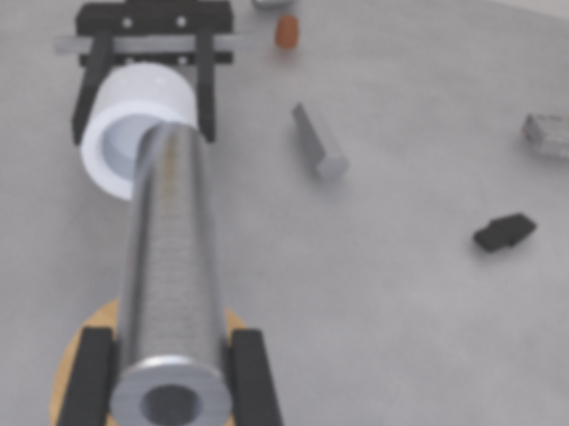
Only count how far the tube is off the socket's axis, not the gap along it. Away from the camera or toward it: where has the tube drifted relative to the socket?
Toward it
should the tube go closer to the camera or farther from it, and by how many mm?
farther from the camera, 2 mm
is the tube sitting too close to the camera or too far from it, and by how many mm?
too close to the camera, 2 mm
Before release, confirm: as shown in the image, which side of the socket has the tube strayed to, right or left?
Right
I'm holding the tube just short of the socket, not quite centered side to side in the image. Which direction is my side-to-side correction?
Leftward.
